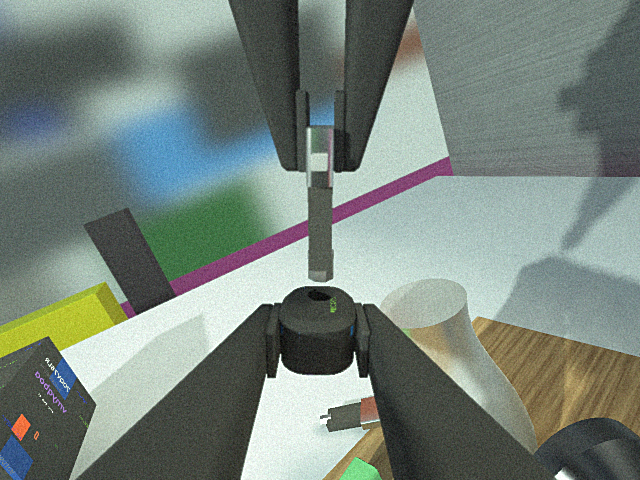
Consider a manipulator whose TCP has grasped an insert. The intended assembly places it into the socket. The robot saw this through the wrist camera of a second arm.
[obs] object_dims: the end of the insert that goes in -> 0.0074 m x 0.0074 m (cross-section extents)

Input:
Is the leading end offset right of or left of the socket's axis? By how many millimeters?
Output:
0 mm
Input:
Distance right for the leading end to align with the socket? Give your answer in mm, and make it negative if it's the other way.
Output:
0
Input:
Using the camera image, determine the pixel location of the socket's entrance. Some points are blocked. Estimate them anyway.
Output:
(320, 294)
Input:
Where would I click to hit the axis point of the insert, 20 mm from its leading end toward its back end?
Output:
(320, 211)
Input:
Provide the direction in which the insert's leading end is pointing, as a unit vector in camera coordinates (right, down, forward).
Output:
[-0.01, 0.94, 0.34]
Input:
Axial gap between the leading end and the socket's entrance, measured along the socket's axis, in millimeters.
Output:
6 mm
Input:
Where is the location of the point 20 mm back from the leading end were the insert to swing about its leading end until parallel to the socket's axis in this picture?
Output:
(320, 211)
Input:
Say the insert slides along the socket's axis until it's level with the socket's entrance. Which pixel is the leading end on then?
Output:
(320, 294)
